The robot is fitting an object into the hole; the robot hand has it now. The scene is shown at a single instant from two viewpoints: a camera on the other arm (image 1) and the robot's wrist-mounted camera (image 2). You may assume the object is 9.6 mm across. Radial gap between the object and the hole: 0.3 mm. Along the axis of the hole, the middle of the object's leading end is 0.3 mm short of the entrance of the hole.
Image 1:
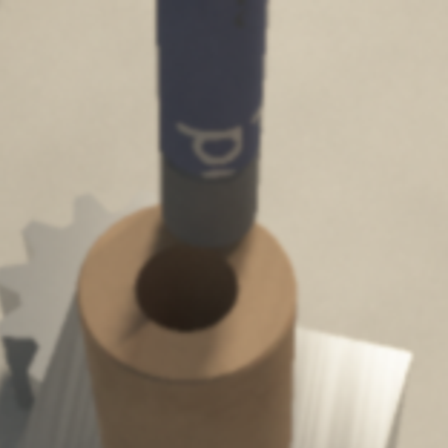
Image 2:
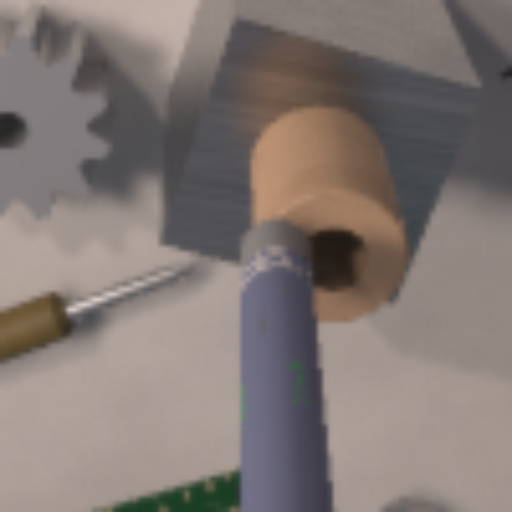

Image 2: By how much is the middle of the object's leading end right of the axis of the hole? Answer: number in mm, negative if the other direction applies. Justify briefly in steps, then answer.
Leading end at (275, 246), hole at (333, 259)
Gap along the axis ≈ 0.3 mm
Pushed straight in, it lands at (275, 245)
Its miss has a component of 56.1 px left
Scale that way ≈ 7.1 px/mm
Offset = 56.1 / 7.1 = 7.9 mm
Final answer: -7.9
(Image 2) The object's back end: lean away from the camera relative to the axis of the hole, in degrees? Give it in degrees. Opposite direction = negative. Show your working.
Leading end at (275, 246)
50 mm back along its center line: (284, 445)
If it were straight, that would be at (295, 460)
The difference has a component of 16.1 px towards the camera
At about 7.22 px/mm, that's 16.1 / 7.22 = 2.2 mm
Its back end leans asin(2.2 / 50) = 3° that way, so its leading end points away from the camera
Final answer: -3
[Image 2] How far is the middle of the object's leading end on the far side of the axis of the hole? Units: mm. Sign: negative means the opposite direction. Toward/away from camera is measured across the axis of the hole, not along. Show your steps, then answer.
Image 2: leading end at (275, 246), hole at (333, 259)
Image 1: leading end at (208, 215), hole at (186, 288)
Let g be the gap along the axis, d the offset away from image 2's camera, and s the offset to the right in image 2
s ≈ -7.9 mm
In image 2 it looks -3.2 mm out along the axis: 0.49 g + 0.87 d + 0.03 s = -3.2
In image 1 it looks 6.7 mm out along the axis: 0.62 g - 0.08 d - 0.78 s = 6.7
Solving: g = 0.4 mm, d = -3.6 mm
Final answer: -3.6
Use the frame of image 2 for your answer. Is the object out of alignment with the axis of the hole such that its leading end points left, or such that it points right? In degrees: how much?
Right, 1°
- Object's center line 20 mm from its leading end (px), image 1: (211, 49)
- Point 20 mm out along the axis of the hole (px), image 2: (346, 334)
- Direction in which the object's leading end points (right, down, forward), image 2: [-0.01, -0.37, 0.93]
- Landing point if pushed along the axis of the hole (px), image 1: (209, 217)
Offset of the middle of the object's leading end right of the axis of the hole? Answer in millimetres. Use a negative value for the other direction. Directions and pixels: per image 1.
2.6
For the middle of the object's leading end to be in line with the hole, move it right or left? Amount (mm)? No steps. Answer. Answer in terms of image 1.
Left, 2.6 mm
